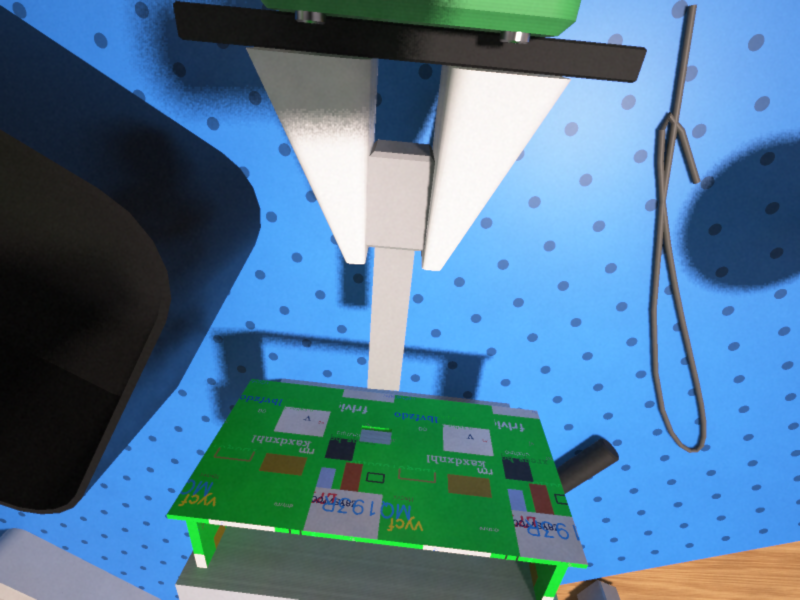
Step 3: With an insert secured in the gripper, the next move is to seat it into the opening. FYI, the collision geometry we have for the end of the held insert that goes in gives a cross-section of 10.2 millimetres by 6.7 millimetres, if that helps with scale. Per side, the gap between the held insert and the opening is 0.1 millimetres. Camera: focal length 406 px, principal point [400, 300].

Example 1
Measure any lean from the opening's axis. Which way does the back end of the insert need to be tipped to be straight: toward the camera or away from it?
The back end needs to be tipped away from the camera.
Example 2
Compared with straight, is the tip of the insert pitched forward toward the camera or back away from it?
The tip is pitched back away from the camera.
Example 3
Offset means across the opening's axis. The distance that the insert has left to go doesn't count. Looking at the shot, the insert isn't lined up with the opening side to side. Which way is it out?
Right
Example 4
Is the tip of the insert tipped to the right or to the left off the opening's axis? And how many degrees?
0°
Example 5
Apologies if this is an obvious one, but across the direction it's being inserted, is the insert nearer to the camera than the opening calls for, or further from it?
further
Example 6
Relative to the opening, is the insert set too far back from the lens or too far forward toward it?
Too far back from the lens, 4.7 mm.
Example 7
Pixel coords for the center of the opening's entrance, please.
[375, 434]
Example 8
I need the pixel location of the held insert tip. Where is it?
[383, 382]
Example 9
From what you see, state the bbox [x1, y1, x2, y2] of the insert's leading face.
[367, 373, 399, 390]
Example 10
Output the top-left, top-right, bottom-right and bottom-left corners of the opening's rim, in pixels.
[362, 425], [392, 429], [390, 444], [358, 441]
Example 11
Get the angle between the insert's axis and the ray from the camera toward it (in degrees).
46°
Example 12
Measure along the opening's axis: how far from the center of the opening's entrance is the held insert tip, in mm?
18.7 mm
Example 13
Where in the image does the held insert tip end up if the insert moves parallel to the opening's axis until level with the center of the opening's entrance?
[380, 424]
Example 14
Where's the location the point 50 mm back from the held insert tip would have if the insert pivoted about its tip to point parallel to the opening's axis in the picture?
[395, 234]
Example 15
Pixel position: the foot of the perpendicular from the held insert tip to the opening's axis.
[379, 391]
